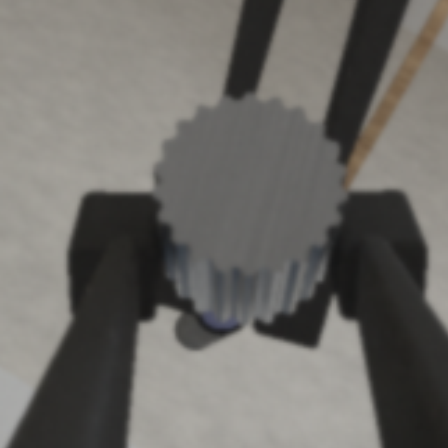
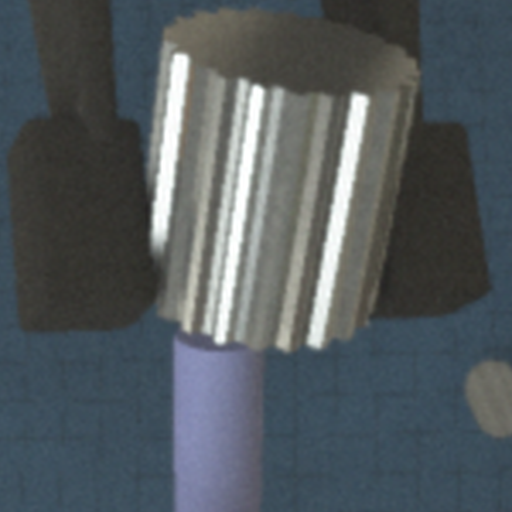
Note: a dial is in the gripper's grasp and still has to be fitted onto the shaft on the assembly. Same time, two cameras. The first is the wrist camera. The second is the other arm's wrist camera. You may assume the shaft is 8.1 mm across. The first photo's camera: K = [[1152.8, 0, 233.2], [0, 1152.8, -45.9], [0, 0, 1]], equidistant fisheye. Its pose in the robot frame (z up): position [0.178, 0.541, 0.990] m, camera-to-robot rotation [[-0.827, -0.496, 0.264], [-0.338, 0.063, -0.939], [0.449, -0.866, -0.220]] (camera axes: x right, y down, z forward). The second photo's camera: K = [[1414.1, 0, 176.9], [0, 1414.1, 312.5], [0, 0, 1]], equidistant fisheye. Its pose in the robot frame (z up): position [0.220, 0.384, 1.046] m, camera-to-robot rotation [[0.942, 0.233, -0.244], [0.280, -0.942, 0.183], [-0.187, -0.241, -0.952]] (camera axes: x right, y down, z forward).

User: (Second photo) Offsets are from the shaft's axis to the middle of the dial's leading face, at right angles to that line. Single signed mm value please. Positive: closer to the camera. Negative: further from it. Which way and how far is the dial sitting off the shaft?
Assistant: 2.9
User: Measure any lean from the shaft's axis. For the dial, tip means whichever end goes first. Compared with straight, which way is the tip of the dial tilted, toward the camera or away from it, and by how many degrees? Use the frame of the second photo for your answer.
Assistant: Away from the camera, 9°
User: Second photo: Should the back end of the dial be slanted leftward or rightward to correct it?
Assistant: It should be slanted leftward.
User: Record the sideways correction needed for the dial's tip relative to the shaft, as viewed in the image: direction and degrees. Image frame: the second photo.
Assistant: Right, 7°
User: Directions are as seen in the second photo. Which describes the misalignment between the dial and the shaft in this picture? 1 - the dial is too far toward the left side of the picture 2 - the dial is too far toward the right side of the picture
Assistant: 2
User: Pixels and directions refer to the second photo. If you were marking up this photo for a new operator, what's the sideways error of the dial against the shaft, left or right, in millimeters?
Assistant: Right, 3.0 mm
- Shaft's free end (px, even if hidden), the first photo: (256, 277)
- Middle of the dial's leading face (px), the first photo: (245, 243)
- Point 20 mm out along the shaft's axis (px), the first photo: (274, 261)
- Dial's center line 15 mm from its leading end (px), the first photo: (248, 203)
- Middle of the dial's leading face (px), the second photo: (254, 288)
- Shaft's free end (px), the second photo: (219, 335)
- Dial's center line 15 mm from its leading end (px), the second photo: (279, 129)
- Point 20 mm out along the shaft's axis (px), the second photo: (221, 118)
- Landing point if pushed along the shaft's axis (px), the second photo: (253, 347)
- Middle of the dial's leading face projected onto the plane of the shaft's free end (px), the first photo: (241, 248)
